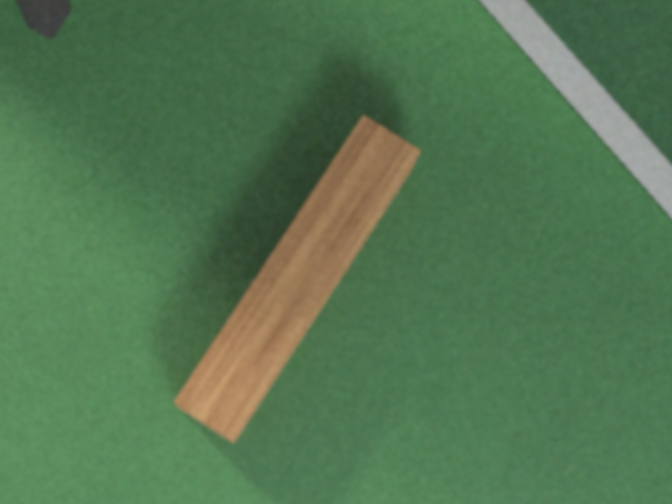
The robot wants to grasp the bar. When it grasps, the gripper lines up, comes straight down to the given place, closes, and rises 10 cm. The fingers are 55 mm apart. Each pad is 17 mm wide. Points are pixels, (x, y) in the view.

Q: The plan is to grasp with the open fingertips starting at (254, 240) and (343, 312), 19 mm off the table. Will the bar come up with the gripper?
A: Yes.
